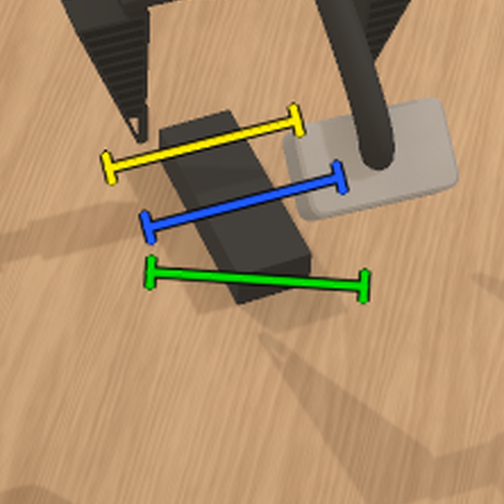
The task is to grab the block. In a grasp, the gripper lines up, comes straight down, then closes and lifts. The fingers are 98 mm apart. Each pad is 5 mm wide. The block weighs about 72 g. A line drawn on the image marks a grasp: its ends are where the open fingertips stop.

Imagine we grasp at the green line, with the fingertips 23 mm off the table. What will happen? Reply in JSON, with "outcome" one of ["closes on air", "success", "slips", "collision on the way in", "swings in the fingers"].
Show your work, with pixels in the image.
Open fingertips: (150, 272) and (364, 286)
Way in: clear.
Between the pads: nothing. They close 1 mm short of it.
Answer: {"outcome": "closes on air"}
